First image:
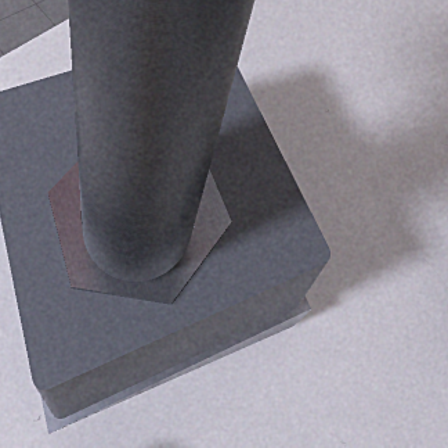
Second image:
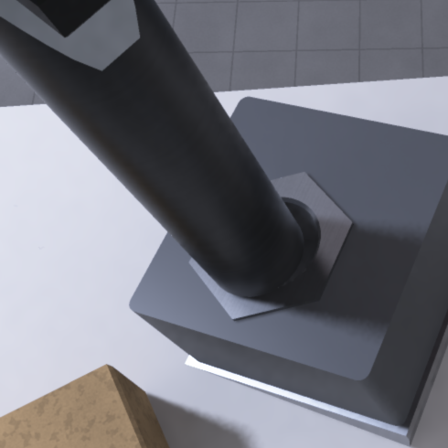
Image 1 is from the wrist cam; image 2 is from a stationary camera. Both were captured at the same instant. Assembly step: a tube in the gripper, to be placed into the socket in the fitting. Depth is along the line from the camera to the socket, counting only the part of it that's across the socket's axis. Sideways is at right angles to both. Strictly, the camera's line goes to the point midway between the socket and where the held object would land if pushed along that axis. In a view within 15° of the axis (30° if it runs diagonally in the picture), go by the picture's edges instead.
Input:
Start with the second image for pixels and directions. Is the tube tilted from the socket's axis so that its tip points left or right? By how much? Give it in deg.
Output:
Left, 1°

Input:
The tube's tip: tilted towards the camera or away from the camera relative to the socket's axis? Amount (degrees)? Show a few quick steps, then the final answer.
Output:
Tip at (256, 251)
50 mm back along its center line: (190, 167)
If it were straight, that would be at (185, 165)
The difference has a component of 4.8 px towards the camera
At about 2.86 px/mm, that's 4.8 / 2.86 = 1.7 mm
Its tail end leans asin(1.7 / 50) = 2° that way, so its tip points away from the camera
Answer: Away, 2°

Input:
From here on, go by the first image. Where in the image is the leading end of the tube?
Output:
(138, 222)

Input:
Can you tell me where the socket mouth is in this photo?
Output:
(139, 206)

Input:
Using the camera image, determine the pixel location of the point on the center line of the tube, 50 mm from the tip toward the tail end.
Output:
(146, 141)

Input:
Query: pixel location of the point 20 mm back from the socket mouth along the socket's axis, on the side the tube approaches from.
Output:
(139, 178)

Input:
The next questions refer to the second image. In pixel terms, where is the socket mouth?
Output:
(269, 242)

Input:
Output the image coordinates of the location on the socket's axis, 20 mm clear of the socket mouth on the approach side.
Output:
(245, 211)

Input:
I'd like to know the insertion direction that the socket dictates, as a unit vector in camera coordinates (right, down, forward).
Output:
[0.19, 0.47, 0.87]

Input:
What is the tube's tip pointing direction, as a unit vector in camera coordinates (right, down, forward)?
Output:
[0.15, 0.45, 0.88]

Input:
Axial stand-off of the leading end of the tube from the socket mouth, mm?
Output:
1.8 mm

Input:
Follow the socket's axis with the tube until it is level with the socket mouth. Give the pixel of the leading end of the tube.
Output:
(258, 253)

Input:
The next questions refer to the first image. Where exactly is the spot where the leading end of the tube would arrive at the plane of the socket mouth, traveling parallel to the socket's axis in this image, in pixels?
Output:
(138, 224)
